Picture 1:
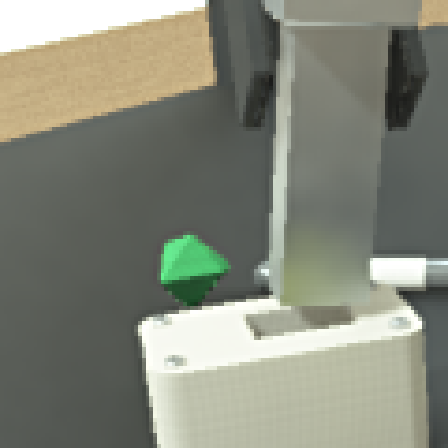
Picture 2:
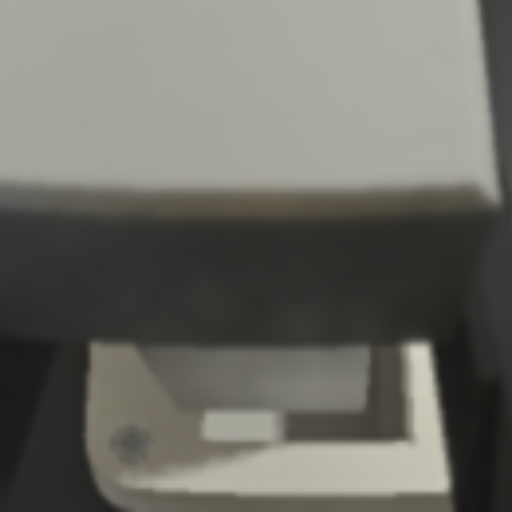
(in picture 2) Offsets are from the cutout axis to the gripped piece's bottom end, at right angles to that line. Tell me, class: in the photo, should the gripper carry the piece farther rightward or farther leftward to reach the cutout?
It should carry it farther rightward.

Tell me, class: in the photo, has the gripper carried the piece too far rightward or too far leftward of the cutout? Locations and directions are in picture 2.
It has carried it too far leftward.

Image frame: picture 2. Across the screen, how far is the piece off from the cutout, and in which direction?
4.9 mm to the left

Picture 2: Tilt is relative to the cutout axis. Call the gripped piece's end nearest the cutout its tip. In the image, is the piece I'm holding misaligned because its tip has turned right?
Yes

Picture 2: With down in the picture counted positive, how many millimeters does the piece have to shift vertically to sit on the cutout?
1.2 mm
